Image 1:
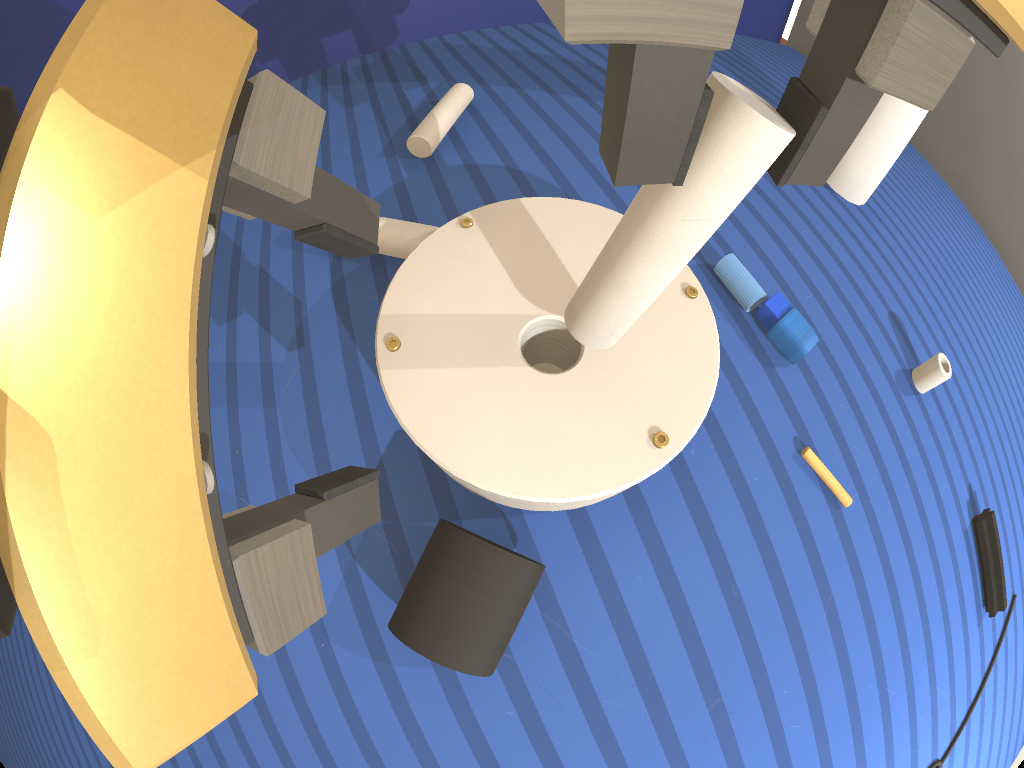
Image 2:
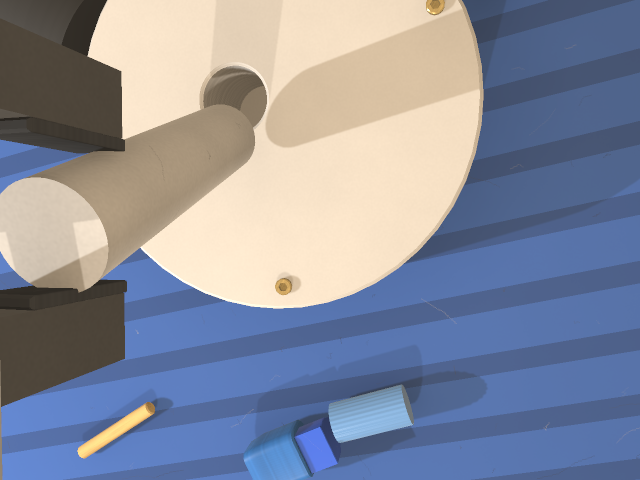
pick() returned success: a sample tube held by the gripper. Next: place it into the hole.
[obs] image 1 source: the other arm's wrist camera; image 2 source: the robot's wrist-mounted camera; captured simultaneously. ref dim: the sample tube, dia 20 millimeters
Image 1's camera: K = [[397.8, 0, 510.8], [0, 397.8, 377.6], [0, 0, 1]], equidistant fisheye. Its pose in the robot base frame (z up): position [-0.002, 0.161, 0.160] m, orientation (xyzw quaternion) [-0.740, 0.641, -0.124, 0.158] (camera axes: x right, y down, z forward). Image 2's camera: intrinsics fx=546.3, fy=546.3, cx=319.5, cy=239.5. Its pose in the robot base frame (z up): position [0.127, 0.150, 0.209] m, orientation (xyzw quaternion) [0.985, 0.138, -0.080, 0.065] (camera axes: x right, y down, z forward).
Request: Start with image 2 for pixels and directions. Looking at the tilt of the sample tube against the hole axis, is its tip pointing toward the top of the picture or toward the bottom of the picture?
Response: up
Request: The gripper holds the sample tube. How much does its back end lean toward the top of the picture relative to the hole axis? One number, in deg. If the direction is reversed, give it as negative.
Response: -14.3
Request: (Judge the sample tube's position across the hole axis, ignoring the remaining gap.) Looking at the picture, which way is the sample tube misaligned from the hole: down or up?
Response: Down
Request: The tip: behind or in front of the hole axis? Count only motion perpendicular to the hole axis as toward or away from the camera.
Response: in front
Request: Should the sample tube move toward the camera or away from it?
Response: away
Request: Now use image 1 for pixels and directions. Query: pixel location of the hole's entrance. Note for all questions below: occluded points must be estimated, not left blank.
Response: [551, 343]
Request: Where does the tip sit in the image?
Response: [591, 324]
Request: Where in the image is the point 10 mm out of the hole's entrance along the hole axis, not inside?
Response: [553, 329]
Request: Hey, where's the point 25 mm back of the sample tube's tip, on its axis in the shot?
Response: [626, 277]
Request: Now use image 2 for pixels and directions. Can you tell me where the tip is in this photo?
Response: [224, 137]
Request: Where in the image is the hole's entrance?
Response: [233, 99]
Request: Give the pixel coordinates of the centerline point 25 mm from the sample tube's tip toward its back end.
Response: [192, 155]
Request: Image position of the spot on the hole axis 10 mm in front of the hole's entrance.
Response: [222, 94]
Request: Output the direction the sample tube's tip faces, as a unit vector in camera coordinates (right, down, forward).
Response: [0.17, -0.36, 0.92]
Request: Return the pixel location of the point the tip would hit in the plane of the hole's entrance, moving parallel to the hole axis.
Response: [235, 140]
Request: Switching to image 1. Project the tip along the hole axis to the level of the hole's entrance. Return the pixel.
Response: [587, 339]
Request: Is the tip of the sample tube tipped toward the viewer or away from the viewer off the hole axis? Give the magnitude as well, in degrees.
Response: toward, 6.0°
